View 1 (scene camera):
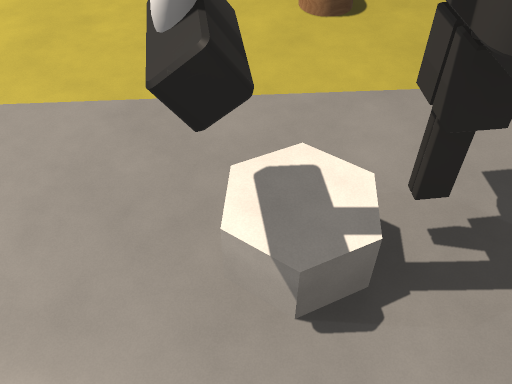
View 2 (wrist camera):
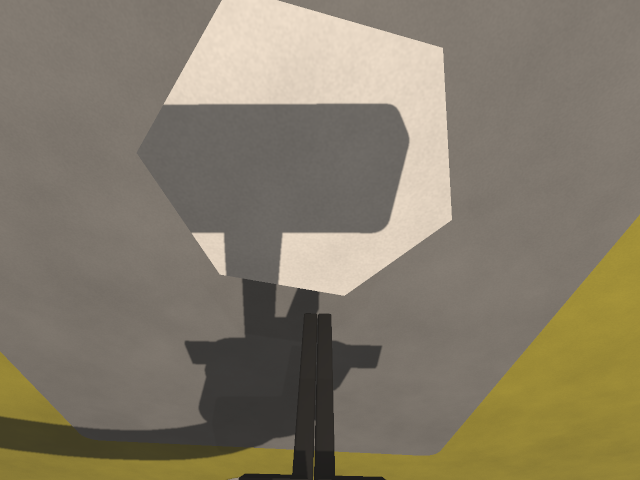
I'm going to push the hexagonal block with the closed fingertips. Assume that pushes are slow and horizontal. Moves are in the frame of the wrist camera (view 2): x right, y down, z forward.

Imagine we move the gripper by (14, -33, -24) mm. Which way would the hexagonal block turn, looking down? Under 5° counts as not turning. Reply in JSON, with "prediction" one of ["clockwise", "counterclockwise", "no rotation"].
{"prediction": "counterclockwise"}

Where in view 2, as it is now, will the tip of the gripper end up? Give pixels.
(363, 238)

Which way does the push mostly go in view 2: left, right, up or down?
up

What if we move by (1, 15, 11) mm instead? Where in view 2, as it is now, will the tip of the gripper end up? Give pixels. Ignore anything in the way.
(319, 354)

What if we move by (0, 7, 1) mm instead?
(317, 344)

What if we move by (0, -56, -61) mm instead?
(313, 90)
